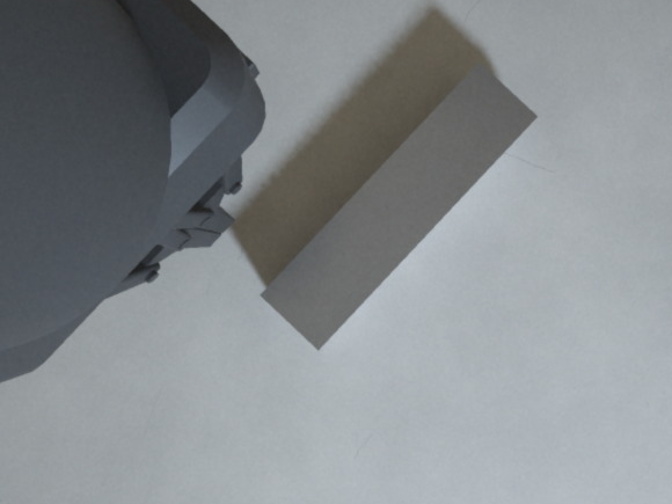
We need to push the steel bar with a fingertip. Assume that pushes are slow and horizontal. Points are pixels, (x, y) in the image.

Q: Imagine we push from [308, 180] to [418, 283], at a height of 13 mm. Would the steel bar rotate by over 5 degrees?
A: Yes.
